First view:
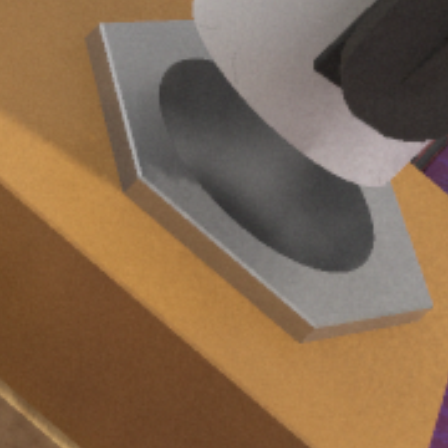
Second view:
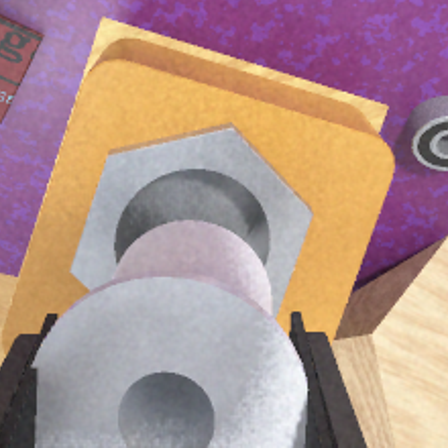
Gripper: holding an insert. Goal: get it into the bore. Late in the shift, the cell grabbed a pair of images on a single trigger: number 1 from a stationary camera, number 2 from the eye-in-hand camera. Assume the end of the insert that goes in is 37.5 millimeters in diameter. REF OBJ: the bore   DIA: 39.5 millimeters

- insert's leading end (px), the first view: (292, 86)
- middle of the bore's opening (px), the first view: (267, 163)
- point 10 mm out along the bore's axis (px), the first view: (311, 119)
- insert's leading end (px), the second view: (190, 299)
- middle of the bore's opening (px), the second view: (193, 243)
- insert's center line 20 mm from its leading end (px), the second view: (177, 365)
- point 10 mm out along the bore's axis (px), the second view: (192, 268)
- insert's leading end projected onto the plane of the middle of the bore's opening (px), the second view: (192, 264)
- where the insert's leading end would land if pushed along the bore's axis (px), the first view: (236, 143)

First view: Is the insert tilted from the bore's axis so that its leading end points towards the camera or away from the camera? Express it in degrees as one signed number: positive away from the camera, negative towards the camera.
-7

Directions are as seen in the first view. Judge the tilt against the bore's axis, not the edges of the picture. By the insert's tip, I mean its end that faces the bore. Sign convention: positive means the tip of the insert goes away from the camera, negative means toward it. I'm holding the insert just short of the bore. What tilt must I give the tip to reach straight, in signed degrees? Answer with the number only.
7

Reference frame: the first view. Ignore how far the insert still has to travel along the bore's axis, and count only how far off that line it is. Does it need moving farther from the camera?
Yes.

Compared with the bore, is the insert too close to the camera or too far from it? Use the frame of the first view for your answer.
Too close

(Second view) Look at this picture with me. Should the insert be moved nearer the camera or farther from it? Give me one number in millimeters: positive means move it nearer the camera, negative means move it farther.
+5.6 mm

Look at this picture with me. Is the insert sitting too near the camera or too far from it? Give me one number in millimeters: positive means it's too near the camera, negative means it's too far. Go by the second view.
-5.6 mm

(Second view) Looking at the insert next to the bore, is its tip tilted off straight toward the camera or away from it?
Its tip is tilted off away from the camera.
